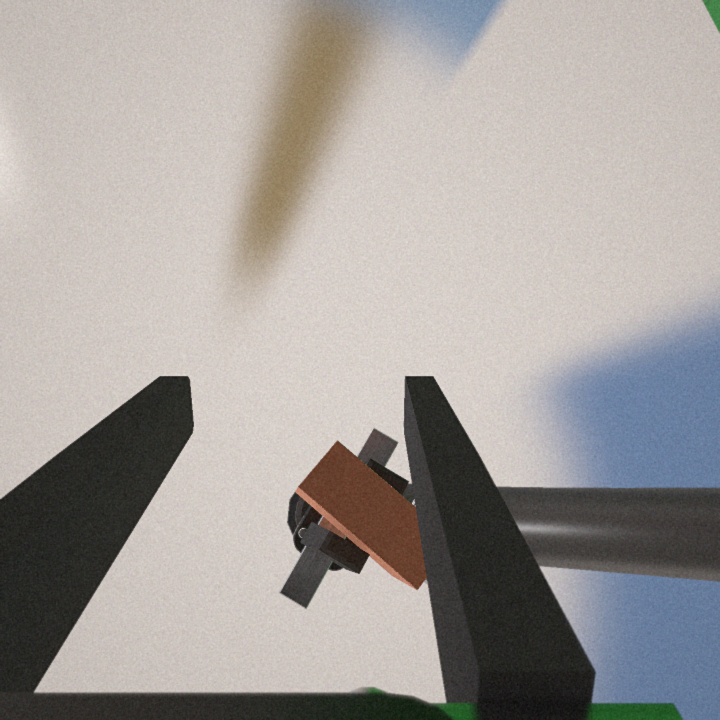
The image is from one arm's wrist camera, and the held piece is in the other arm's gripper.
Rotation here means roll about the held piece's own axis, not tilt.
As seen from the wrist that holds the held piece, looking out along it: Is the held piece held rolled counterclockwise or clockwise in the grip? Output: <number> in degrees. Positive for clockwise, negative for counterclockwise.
-10
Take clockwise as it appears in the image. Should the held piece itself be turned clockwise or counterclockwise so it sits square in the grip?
counterclockwise
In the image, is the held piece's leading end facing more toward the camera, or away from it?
toward
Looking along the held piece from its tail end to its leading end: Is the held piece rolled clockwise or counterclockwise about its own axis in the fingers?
counterclockwise
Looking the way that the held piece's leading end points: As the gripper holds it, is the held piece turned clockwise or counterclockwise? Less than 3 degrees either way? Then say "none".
counterclockwise
